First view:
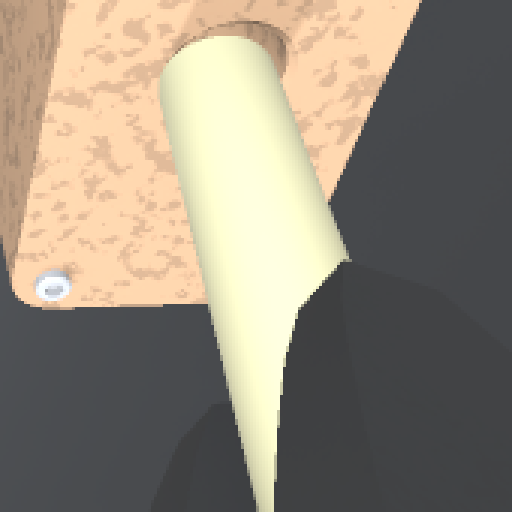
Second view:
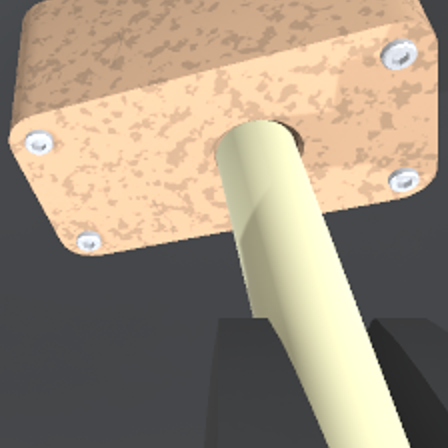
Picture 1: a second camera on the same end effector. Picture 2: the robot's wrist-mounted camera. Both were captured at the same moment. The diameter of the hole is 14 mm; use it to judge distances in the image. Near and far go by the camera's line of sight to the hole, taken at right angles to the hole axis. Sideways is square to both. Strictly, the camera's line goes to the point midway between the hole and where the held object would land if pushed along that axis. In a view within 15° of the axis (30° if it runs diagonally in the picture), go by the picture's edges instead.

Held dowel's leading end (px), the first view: (216, 84)
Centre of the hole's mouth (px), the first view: (227, 77)
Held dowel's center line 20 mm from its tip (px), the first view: (252, 201)
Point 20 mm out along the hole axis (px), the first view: (287, 203)
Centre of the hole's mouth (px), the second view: (256, 154)
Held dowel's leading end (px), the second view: (255, 152)
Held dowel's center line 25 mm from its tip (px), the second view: (285, 253)
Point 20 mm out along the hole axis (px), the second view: (273, 244)
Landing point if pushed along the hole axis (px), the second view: (254, 147)
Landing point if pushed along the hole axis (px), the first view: (213, 78)

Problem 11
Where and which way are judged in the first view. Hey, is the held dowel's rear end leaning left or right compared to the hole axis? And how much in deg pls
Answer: 4.4 degrees left

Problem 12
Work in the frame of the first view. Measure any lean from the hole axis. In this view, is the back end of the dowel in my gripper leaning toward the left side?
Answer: Yes

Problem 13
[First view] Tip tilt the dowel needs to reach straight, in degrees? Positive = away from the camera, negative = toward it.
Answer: -7.2°

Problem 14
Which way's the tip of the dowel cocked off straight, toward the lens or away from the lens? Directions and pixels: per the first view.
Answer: Away

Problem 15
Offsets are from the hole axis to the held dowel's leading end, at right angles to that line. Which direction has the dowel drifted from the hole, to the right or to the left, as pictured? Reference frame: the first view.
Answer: It has drifted to the left.

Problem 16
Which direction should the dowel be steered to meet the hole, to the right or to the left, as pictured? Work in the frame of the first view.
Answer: It should be steered to the right.

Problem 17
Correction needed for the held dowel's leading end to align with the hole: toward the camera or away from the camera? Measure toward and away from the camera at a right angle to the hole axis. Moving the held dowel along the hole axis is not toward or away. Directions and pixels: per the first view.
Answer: Away

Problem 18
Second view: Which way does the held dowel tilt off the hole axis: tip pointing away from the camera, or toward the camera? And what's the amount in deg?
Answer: 7.7 degrees away
